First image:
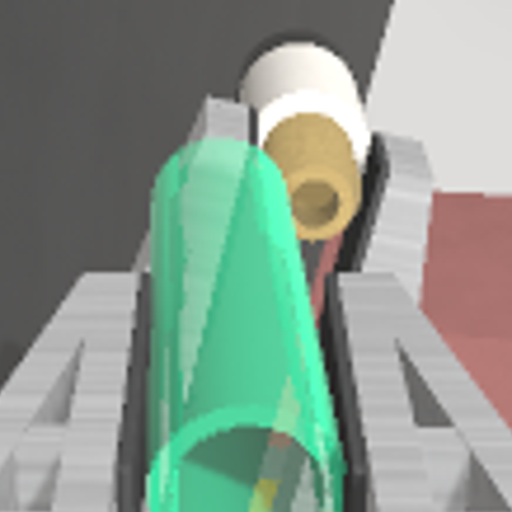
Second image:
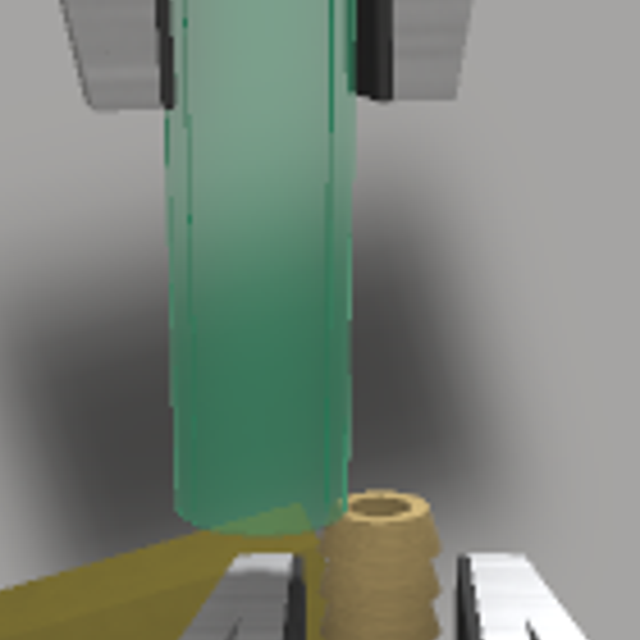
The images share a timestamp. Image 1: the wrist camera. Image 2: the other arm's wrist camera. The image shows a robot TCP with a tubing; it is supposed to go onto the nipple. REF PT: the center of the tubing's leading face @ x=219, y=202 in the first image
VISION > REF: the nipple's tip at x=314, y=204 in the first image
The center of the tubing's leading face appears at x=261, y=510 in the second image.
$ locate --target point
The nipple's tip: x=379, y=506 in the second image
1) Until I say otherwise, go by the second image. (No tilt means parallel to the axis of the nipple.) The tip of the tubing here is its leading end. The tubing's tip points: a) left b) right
a
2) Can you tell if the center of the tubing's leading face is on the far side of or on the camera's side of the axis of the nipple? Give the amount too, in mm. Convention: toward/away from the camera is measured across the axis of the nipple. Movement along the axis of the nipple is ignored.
1 mm to the camera's side
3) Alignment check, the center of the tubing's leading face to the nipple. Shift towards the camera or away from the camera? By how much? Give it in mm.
1 mm away
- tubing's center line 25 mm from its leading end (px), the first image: x=229, y=307
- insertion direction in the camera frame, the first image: [0.03, -0.45, 0.89]
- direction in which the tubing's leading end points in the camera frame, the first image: [0.00, -0.45, 0.89]
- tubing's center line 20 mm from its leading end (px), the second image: x=260, y=240
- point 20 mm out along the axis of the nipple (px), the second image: x=378, y=240
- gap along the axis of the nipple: 0 mm
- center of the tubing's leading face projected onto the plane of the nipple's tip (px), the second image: x=261, y=514
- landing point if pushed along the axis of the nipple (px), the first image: x=219, y=201
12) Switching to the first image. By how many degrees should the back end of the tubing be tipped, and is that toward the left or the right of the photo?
2°, toward the left.
